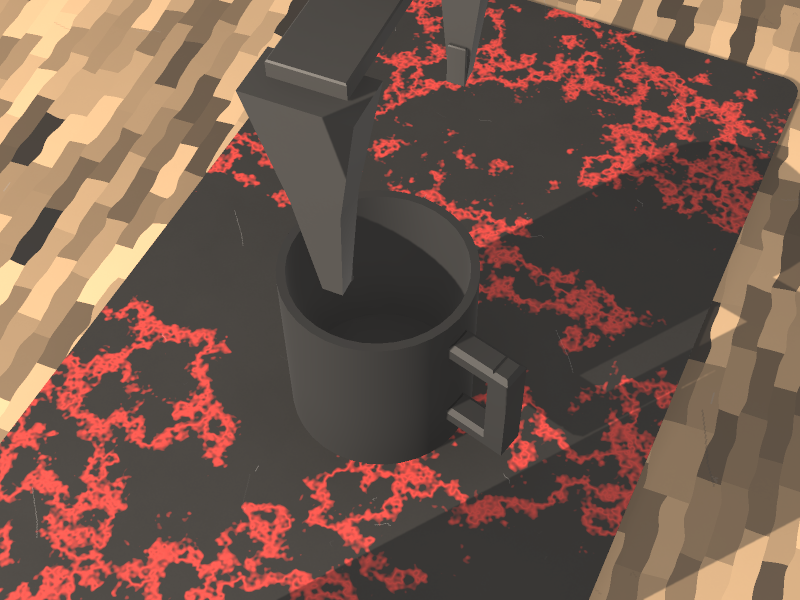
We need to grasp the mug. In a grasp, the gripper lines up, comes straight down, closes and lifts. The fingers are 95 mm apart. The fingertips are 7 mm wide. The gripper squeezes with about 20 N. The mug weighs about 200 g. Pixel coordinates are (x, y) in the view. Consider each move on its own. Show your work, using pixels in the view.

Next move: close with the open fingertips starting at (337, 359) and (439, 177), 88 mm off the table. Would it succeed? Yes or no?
Way in: clear.
Between the pads: nothing. They close 4 mm short of it.
Answer: No

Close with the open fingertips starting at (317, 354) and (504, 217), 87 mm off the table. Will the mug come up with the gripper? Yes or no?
Way in: clear.
Between the pads: nothing. They close 4 mm short of it.
Answer: No

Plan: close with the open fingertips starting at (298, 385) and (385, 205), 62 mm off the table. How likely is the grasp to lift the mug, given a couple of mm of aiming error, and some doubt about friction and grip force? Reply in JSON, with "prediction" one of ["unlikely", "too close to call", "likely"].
Way in: clear.
The fingers overlap it by 22 mm from their tips.
Width at the pads: 72 mm
Once gripped, the pads press on it about 20° from head-on.
Weight: about 200 g
Center of mass: (392, 346), 21 mm horizontally from the middle of where it's gripped
The pads can hold that.
Answer: {"prediction": "likely"}

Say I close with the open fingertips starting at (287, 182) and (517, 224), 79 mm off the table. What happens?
Way in: clear.
The fingers overlap it by 5 mm from their tips.
They meet a corner or a slope.
That's too steep for friction to hold.
Answer: It slips out as the fingers close.

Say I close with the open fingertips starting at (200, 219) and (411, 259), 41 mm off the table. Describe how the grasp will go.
Way in: a finger hits the mug at (411, 196).
Answer: A finger hits the mug on the way in.

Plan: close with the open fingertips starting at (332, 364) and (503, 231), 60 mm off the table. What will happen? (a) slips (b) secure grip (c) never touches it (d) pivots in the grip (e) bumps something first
Way in: a finger hits the mug at (333, 334).
Answer: e
